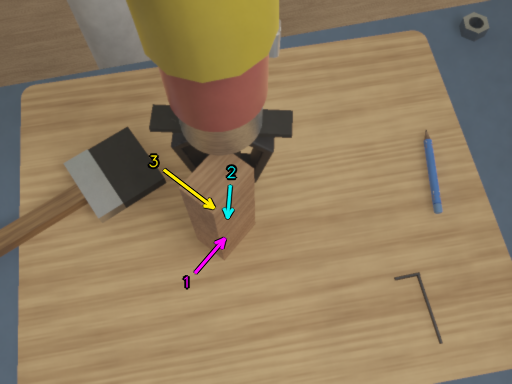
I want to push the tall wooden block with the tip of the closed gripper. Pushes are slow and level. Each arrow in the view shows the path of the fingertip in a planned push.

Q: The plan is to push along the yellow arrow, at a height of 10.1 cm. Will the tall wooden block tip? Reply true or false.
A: true

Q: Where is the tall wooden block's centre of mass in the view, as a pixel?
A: [222, 208]
